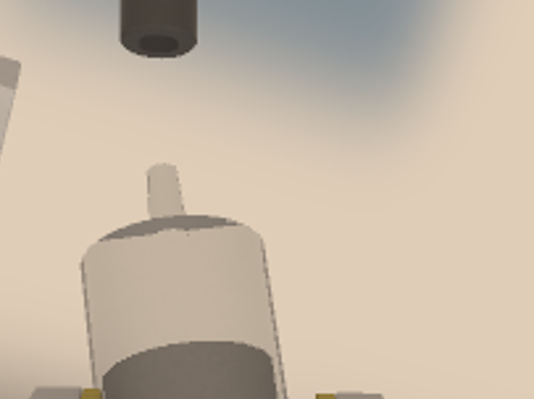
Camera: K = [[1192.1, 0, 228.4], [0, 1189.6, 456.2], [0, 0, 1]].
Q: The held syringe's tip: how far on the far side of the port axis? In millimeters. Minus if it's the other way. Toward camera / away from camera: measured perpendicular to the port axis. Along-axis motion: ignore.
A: 10
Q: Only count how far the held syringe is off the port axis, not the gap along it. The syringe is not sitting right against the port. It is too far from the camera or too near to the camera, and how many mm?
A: Too far from the camera, by 10 mm.
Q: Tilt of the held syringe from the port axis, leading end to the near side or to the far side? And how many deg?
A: Far side, 13.1°
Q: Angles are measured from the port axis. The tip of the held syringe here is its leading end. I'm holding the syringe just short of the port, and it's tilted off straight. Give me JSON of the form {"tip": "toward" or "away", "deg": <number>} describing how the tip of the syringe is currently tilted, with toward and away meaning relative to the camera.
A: {"tip": "away", "deg": 13.1}
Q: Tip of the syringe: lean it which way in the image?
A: Right
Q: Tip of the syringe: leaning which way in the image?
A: Left
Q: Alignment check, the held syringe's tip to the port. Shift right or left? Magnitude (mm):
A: Left, 1 mm
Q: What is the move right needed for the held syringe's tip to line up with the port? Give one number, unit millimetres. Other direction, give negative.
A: -1
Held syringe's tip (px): (161, 171)
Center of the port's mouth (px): (158, 44)
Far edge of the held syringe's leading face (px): (161, 179)
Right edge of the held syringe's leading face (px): (176, 170)
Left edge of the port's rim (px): (136, 43)
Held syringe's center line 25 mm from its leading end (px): (185, 358)
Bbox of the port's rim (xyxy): [136, 34, 179, 52]
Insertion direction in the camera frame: [0.02, -1.00, 0.07]
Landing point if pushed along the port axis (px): (163, 77)
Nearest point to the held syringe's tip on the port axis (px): (155, 144)
